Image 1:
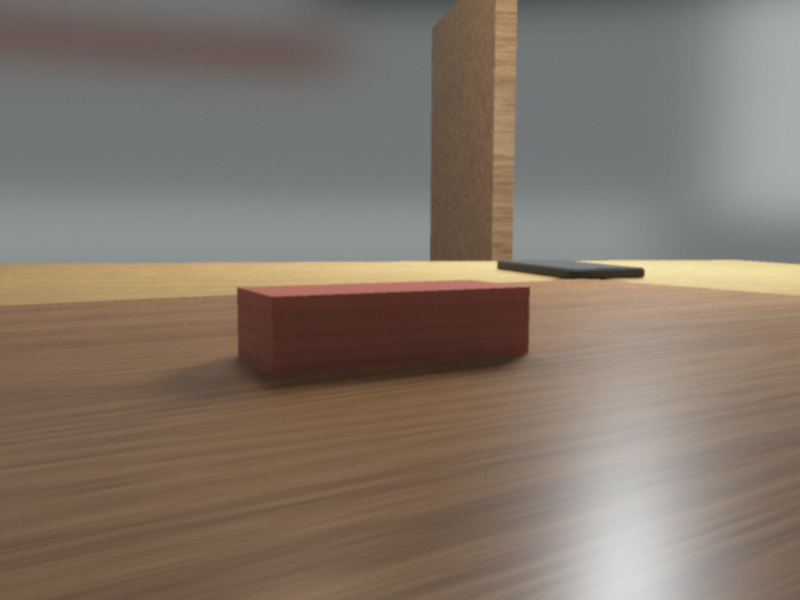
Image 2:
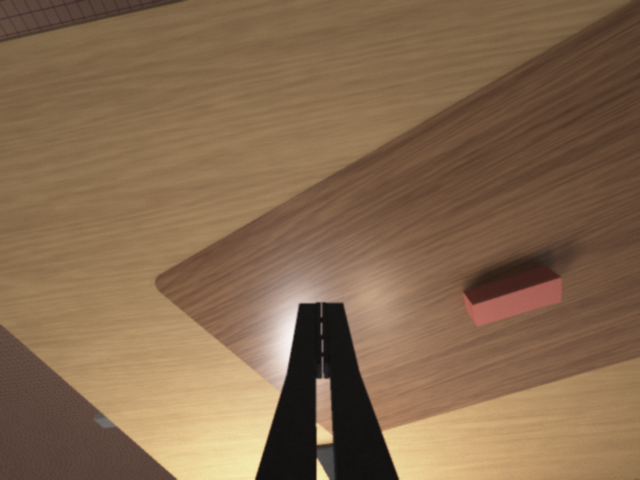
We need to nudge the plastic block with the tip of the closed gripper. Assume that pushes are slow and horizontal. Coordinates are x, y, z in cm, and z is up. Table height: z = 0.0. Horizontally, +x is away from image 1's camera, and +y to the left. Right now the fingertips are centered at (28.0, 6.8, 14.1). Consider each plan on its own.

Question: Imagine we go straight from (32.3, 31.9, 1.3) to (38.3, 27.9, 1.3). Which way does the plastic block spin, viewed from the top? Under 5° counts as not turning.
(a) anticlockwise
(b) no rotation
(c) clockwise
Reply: c

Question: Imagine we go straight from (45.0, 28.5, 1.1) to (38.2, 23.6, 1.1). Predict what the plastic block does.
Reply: It slides, and turns clockwise by about 50° (seen from above).

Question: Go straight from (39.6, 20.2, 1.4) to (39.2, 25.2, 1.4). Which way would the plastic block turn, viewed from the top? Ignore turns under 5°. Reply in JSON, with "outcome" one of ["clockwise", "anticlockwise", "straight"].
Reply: {"outcome": "straight"}

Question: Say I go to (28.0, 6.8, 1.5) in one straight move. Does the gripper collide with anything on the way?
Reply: No.

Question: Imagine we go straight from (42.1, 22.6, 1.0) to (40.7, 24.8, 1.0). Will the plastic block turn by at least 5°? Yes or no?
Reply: No

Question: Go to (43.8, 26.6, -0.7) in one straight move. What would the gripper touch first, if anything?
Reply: The plastic block

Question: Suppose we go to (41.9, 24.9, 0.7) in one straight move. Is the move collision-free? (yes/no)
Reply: no

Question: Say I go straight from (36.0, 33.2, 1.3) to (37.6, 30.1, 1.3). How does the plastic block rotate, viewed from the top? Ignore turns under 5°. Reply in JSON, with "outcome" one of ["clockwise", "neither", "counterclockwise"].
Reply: {"outcome": "neither"}

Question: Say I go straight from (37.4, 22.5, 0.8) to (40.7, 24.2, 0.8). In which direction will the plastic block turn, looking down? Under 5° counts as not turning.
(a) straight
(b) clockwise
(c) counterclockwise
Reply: c

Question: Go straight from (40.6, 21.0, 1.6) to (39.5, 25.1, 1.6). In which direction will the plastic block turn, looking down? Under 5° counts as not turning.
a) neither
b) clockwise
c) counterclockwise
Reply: a
